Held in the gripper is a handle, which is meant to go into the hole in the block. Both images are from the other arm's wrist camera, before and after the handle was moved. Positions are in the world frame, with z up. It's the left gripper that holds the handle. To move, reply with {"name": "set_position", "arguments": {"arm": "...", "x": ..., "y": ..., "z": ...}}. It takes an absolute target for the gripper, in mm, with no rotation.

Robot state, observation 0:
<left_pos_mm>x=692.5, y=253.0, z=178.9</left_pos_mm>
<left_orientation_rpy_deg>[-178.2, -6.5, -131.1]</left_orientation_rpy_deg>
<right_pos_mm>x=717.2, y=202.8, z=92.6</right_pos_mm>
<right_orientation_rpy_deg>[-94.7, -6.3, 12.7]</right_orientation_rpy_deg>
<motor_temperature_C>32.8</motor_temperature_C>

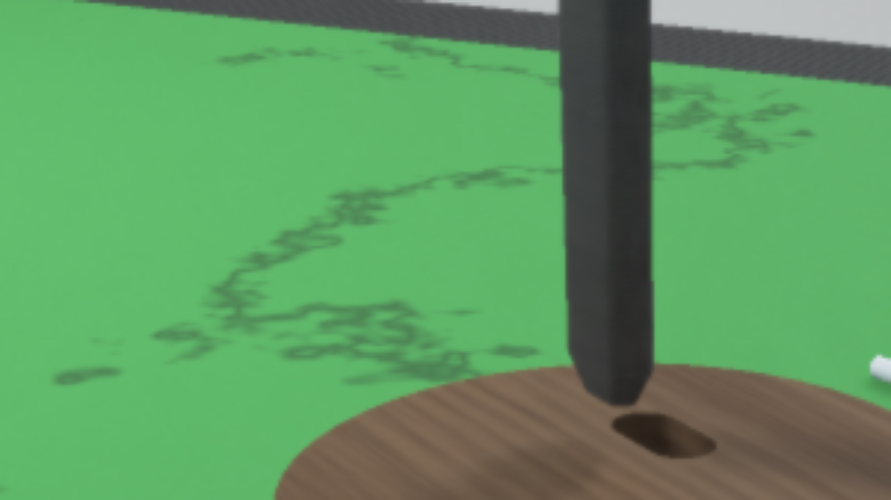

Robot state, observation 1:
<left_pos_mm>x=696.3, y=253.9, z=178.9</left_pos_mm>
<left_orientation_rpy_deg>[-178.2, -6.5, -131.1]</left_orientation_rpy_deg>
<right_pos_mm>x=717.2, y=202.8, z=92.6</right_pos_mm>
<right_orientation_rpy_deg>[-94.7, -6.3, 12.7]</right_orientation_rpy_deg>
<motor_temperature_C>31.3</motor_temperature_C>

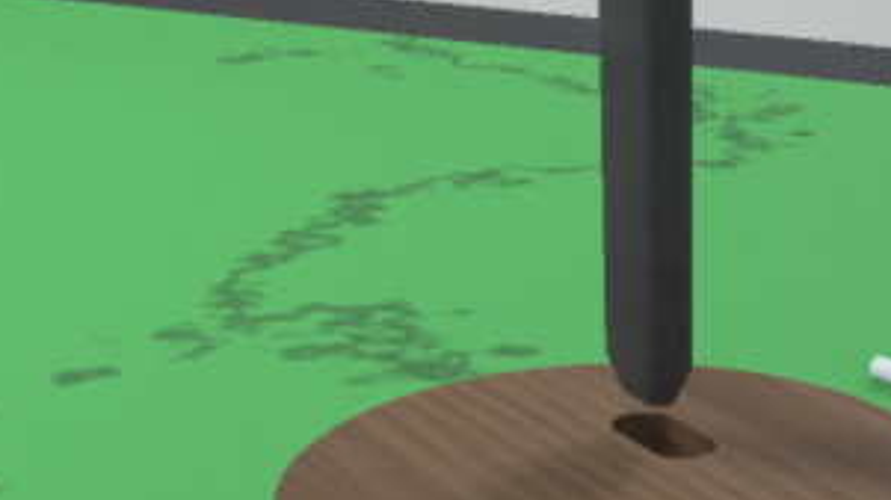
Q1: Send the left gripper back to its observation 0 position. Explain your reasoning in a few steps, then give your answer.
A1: Now at x=696.3, y=253.9, z=178.9
Move by x=-3.8, y=-0.9, z=0.0
x: 696.3 - 3.8 = 692.5
y: 253.9 - 0.9 = 253.0
z: 178.9 + 0.0 = 178.9
So: {"name": "set_position", "arguments": {"arm": "left", "x": 692.5, "y": 253.0, "z": 178.9}}
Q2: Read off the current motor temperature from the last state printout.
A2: 31.3 C
